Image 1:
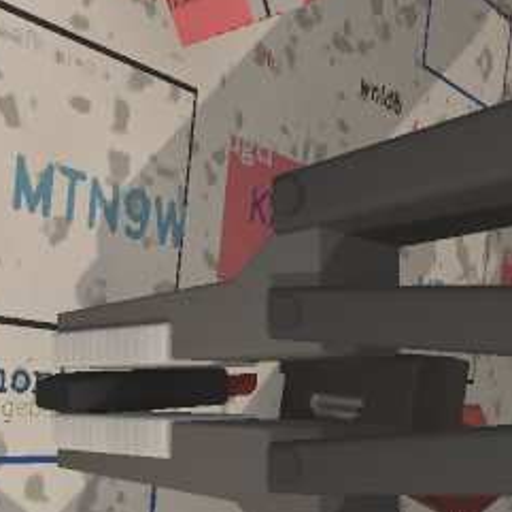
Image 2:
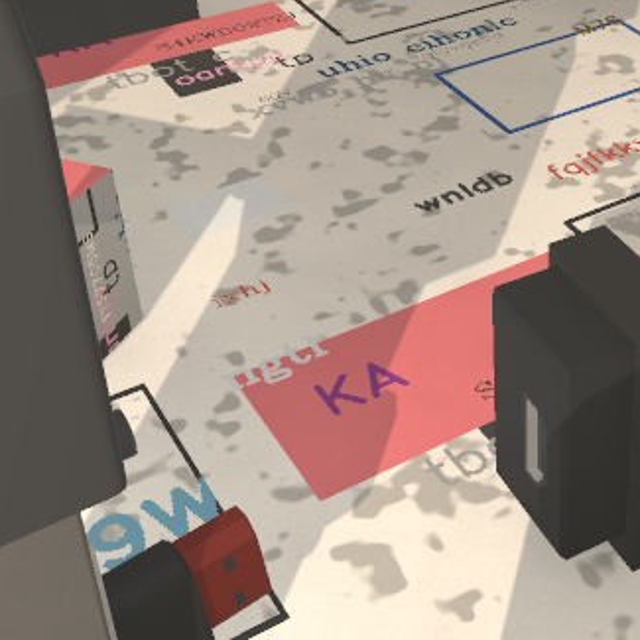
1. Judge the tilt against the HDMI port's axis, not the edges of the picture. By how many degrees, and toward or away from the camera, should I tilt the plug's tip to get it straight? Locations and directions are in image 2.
4 degrees, toward the camera.

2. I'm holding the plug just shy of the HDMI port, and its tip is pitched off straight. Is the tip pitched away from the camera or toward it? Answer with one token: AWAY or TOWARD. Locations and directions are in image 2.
AWAY

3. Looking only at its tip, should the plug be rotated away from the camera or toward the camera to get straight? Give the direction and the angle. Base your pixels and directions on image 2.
Toward the camera, 4°

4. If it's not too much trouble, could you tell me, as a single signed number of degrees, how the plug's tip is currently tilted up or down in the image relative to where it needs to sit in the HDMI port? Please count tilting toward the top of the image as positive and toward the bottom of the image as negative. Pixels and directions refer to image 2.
+9°

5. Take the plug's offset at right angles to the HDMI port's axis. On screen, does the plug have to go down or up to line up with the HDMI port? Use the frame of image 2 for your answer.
Down

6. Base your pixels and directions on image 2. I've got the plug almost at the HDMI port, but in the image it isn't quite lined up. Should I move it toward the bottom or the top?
bottom

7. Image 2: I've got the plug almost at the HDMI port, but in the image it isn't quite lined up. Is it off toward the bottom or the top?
top
